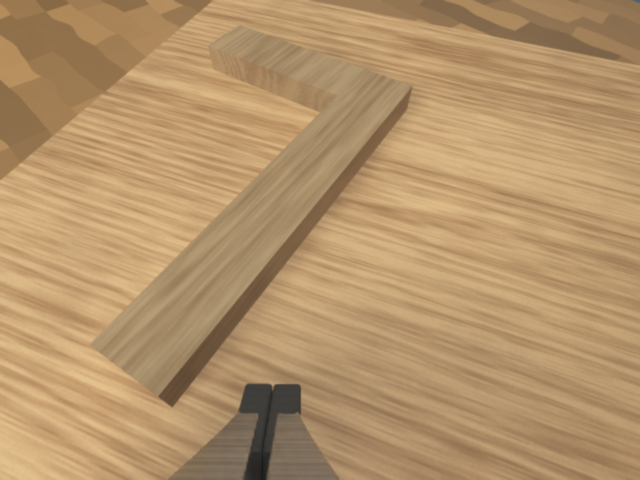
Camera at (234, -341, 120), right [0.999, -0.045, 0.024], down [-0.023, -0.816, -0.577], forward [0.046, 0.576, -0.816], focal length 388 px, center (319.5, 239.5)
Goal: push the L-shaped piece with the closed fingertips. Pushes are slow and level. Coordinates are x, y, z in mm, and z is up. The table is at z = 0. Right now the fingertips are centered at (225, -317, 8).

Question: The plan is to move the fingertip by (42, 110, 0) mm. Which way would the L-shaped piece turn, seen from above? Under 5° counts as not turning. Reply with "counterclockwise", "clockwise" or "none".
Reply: none

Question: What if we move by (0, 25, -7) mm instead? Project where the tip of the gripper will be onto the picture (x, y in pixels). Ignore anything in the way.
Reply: (276, 329)

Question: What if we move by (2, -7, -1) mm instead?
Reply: (281, 437)

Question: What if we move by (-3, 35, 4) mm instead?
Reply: (265, 287)

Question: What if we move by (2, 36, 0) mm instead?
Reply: (282, 288)

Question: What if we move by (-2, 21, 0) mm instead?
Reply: (267, 331)

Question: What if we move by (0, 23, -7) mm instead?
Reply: (277, 336)
